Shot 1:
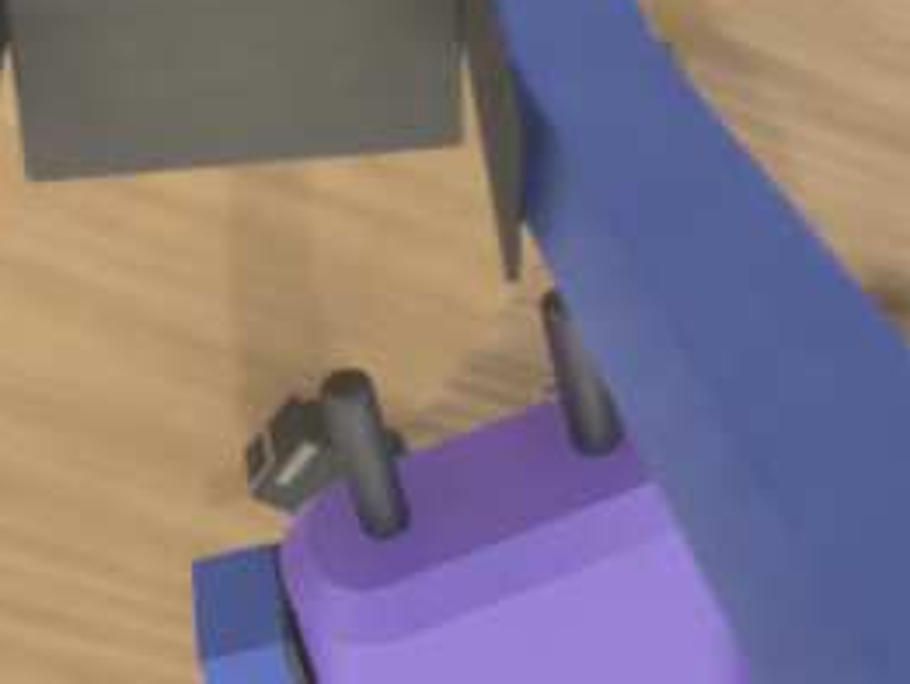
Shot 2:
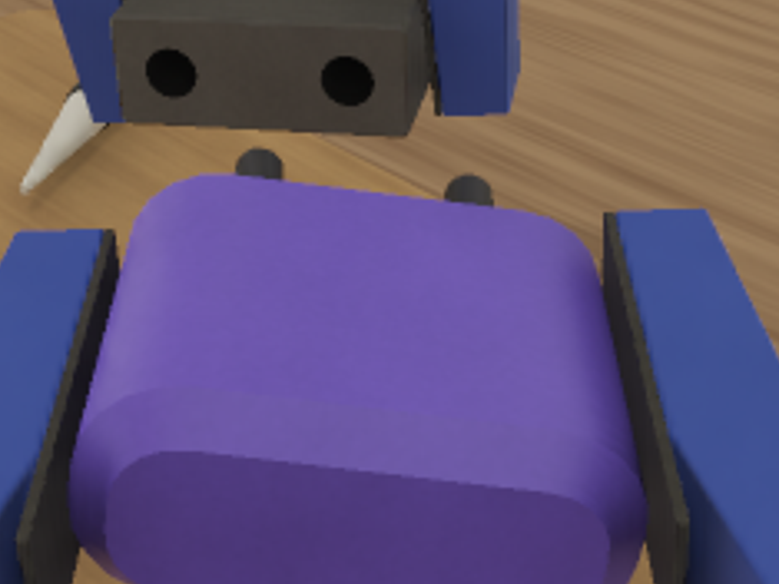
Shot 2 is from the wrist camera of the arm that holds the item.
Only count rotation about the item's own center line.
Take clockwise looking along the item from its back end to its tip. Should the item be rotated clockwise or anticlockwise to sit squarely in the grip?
anticlockwise

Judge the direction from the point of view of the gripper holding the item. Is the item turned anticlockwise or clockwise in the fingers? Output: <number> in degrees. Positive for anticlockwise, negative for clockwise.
-10

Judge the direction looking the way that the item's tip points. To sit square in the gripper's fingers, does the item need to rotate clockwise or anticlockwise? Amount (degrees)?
anticlockwise, 10°
